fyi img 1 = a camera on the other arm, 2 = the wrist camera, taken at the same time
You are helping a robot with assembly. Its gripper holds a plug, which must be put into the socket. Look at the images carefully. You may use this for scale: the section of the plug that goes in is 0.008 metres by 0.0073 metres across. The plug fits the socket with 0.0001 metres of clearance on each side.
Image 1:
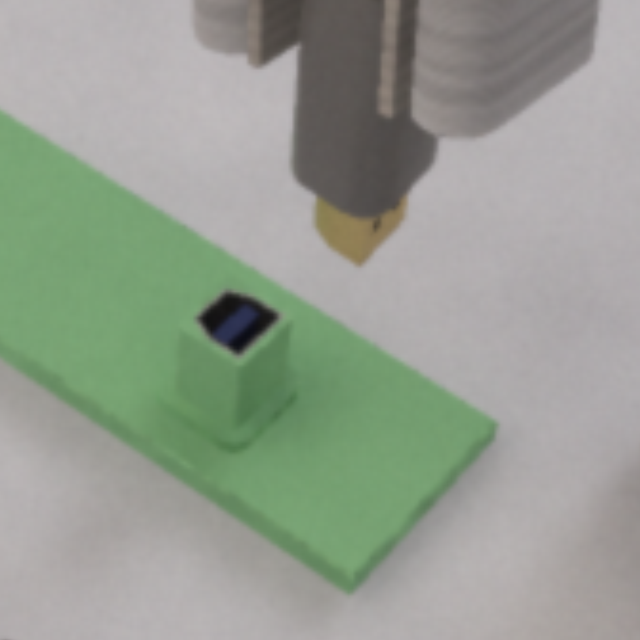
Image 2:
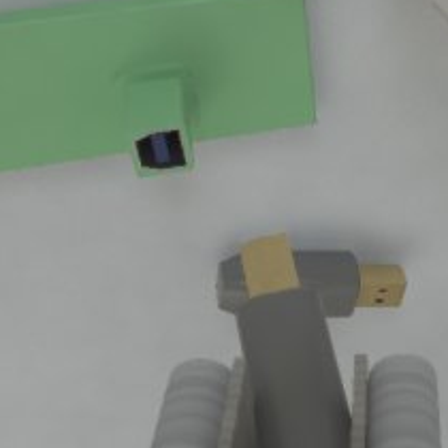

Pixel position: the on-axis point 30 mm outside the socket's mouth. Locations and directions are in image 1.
x=251, y=147

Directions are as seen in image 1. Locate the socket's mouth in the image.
x=235, y=320

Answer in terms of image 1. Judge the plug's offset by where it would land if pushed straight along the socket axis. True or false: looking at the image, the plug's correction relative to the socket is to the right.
False

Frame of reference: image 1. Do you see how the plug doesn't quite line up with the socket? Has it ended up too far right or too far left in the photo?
It's ended up too far right.

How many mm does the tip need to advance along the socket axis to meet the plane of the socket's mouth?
27 mm

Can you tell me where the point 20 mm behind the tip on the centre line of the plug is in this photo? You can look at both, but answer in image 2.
x=289, y=362

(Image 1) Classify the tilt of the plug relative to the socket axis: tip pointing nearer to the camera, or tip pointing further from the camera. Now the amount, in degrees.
7 degrees further

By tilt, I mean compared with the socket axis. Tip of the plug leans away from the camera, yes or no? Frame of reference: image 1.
Yes

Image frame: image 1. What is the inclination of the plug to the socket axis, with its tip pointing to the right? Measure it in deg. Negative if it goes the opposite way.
+1

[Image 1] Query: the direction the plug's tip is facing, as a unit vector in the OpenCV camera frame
[0.04, 0.42, 0.91]

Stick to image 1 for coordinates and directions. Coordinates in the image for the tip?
x=355, y=227

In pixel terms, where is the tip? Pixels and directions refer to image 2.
x=264, y=251

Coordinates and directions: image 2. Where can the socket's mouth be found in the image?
x=160, y=151

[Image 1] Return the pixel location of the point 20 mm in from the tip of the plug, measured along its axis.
x=369, y=112

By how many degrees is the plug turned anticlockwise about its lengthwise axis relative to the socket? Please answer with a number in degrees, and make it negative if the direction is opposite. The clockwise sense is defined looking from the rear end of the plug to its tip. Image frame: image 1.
0

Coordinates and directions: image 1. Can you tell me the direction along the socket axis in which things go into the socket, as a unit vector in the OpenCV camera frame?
[0.00, 0.52, 0.85]

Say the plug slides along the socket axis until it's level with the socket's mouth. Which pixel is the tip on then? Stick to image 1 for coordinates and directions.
x=331, y=381

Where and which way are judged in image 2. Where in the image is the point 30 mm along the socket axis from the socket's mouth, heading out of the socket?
x=169, y=280

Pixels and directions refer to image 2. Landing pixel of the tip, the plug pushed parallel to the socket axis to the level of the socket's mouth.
x=245, y=138

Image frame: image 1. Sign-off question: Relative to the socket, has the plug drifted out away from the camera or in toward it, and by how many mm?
In toward the camera, 8 mm

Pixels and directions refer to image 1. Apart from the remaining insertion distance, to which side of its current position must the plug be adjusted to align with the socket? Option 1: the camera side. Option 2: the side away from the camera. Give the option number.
2

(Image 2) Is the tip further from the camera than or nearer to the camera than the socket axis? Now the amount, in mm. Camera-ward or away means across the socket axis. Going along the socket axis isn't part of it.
1 mm nearer

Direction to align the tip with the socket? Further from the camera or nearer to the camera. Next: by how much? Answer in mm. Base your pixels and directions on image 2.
1 mm further
